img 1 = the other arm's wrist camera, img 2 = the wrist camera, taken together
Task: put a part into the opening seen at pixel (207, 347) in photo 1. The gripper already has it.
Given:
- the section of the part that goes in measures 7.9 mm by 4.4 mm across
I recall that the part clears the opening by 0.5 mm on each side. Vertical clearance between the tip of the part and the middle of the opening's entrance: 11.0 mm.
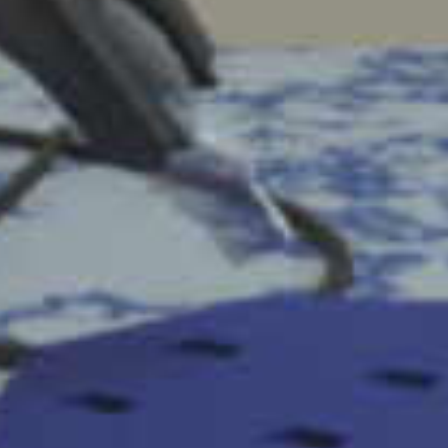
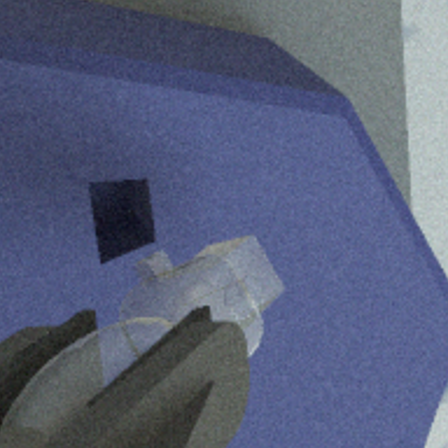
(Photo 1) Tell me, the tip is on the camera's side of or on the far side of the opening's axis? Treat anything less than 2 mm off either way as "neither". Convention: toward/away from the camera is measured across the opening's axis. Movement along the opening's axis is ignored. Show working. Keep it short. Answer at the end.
Photo 1: tip at (264, 245), opening at (207, 347)
Photo 2: tip at (250, 269), opening at (123, 217)
Let g be the gap along the axis, d the offset away from photo 1's camera, and s the offset to the right in photo 1
s ≈ 7.0 mm
In photo 1 it looks 12.1 mm out along the axis: 0.96 g + 0.29 d = 12.1
In photo 2 it looks 6.0 mm across the axis (right is positive): 0.99 d + 0.1 s = 6.0
Solving: g = 11.0 mm, d = 5.4 mm
Answer: Far side

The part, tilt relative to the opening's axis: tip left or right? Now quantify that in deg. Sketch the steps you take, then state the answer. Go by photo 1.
Tip at (264, 245)
10 mm back along its center line: (223, 191)
If it were straight, that would be at (263, 162)
The difference has a component of 40.4 px left
At about 8.54 px/mm, that's 40.4 / 8.54 = 4.7 mm
Its tail end leans asin(4.7 / 10) = 28° that way, so its tip points right
Answer: Right, 28°

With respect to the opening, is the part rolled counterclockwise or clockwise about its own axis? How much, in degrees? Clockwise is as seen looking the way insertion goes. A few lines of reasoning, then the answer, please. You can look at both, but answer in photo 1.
Across its tip, its midline runs from (235, 257) to (292, 233)
Matched to the opening, that would run from (237, 247) to (291, 243)
So it's rolled about 24° counterclockwise
Answer: Counterclockwise, 24°

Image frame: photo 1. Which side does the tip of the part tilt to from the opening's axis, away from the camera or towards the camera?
Away
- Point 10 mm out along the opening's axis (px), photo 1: (205, 266)
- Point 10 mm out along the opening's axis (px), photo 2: (155, 257)
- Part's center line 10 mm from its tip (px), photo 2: (210, 305)
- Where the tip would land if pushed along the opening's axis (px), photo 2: (211, 226)
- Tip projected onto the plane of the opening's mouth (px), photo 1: (265, 334)
